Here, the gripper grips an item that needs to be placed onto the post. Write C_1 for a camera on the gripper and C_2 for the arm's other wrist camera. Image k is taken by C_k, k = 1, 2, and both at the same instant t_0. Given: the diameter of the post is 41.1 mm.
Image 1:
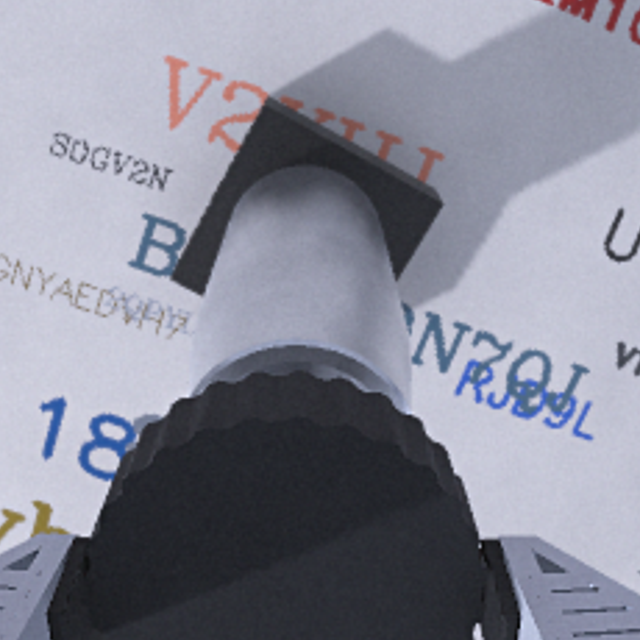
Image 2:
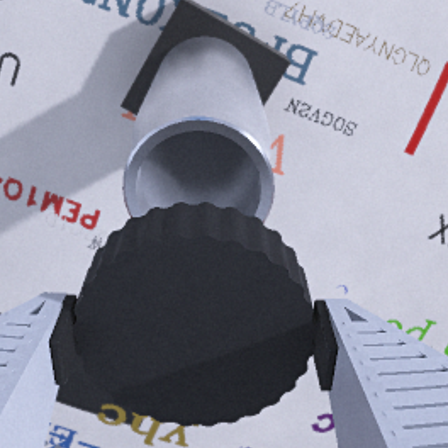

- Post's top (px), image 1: [296, 453]
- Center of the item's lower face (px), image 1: [287, 542]
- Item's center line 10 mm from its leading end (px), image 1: [285, 584]
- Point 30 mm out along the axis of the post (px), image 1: [293, 549]
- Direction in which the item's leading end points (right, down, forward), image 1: [-0.01, -0.31, 0.95]
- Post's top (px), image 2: [198, 191]
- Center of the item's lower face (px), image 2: [196, 303]
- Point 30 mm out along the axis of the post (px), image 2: [195, 242]
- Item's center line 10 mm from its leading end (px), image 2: [194, 331]
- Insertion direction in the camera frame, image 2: [0.00, -0.33, 0.94]
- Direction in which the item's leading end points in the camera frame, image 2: [0.01, -0.36, 0.93]
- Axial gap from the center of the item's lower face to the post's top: 41.4 mm
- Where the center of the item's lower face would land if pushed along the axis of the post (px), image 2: [199, 220]
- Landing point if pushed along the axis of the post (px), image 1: [293, 407]
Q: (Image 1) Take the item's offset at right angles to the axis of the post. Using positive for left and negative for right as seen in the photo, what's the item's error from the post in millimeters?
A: +0.9 mm
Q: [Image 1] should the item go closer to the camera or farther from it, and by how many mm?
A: farther from the camera, 8.6 mm
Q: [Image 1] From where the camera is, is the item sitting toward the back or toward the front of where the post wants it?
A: front
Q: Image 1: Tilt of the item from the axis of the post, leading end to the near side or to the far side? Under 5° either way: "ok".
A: ok
